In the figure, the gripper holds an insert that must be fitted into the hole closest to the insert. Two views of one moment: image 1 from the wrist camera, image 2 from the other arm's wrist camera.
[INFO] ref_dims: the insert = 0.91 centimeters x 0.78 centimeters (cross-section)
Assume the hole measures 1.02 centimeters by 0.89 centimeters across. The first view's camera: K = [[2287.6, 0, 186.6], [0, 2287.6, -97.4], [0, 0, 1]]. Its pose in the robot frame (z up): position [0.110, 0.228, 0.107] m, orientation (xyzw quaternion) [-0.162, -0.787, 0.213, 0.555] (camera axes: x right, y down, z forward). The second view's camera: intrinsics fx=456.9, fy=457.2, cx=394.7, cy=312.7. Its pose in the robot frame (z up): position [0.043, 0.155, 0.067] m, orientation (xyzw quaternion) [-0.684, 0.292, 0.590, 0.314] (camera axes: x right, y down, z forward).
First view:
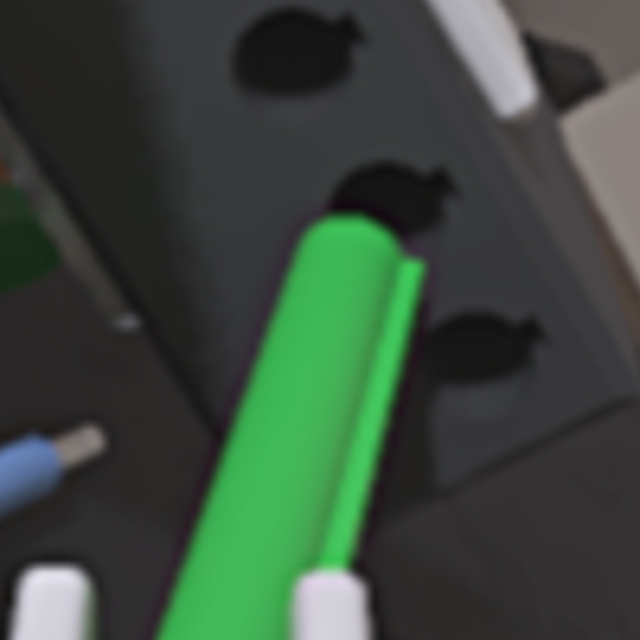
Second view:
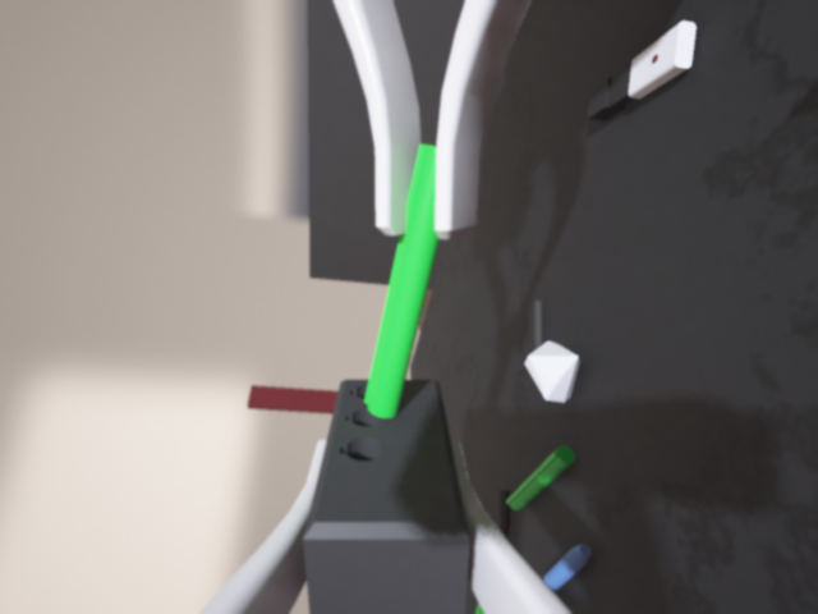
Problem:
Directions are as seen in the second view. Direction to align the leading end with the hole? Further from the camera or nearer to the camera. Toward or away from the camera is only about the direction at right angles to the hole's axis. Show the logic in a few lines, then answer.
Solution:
The second view: leading end at (382, 409), hole at (367, 417)
The first view: leading end at (350, 267), hole at (385, 218)
Let g be the gap along the axis, d the offset away from the second view's camera, and s the offset to the right in the second view
s ≈ 3.9 mm
In the second view it looks 1.8 mm out along the axis: 0.85 g + 0.53 d - 0.01 s = 1.8
In the first view it looks 3.3 mm out along the axis: 0.38 g + 0.82 d + 0.43 s = 3.3
Solving: g = 1.3 mm, d = 1.4 mm
So: Nearer
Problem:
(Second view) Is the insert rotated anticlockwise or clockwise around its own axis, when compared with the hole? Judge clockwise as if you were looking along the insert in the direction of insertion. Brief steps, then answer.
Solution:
Across its leading end, its midline runs from (368, 401) to (397, 416)
Matched to the hole, that would run from (365, 405) to (399, 412)
So it's rolled about 31° clockwise
So: Clockwise
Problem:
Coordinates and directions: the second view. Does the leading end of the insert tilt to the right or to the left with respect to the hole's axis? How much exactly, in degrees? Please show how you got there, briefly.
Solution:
Leading end at (382, 409)
50 mm back along its center line: (427, 217)
If it were straight, that would be at (380, 212)
The difference has a component of 46.5 px to the right
At about 4.47 px/mm, that's 46.5 / 4.47 = 10.4 mm
Its rear end leans asin(10.4 / 50) = 12° that way, so its leading end points to the left
So: Left, 12°
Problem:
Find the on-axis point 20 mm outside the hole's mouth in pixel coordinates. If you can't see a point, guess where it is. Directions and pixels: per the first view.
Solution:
(396, 337)
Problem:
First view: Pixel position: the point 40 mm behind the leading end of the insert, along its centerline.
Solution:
(240, 619)
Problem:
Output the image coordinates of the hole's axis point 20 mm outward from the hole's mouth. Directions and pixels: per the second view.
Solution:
(366, 345)
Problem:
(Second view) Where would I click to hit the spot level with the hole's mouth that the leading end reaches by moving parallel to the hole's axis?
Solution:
(382, 413)
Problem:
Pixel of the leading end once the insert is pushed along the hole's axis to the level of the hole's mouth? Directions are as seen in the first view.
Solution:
(350, 259)
